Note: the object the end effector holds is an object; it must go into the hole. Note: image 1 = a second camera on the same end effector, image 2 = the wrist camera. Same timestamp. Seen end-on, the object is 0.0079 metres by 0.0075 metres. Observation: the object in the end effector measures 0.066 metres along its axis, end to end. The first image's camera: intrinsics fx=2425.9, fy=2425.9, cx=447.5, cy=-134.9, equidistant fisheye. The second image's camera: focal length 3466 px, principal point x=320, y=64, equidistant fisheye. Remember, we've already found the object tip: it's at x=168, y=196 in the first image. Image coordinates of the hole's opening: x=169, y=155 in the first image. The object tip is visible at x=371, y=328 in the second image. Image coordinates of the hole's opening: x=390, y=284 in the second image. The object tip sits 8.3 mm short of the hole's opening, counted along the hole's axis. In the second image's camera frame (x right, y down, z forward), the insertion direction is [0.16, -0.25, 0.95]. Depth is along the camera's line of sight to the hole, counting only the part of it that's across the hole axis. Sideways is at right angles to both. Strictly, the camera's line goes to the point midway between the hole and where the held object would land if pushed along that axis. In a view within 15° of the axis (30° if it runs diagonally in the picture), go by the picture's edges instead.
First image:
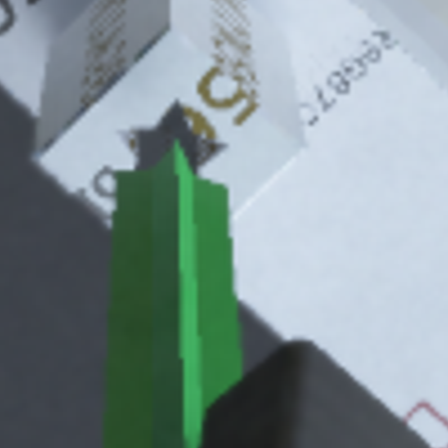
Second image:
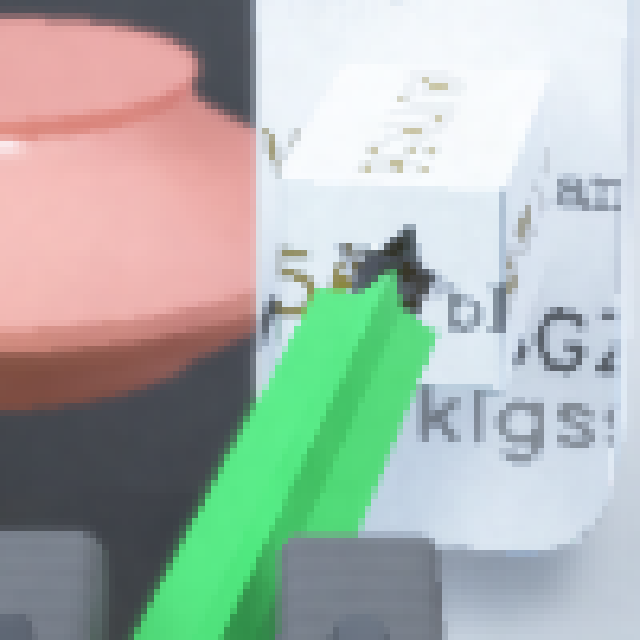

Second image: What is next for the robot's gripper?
It's lined up and straight, so push it straight in.
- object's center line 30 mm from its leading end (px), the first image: x=171, y=380
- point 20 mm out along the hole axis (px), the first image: x=171, y=260
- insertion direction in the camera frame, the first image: [-0.11, -0.23, 0.97]
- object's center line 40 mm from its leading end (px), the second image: x=251, y=589
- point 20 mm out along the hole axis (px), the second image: x=340, y=393
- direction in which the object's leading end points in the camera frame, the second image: [0.16, -0.25, 0.95]
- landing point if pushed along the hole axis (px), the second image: x=391, y=286
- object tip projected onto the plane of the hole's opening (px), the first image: x=168, y=155
